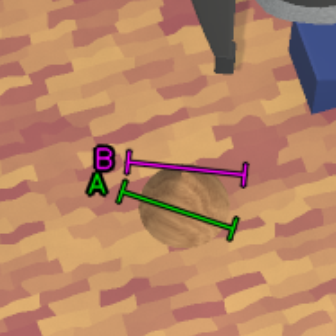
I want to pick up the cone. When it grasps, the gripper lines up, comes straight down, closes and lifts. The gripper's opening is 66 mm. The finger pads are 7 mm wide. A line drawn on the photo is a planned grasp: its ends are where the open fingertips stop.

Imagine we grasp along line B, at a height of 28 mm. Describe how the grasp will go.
It slips out as the fingers close.
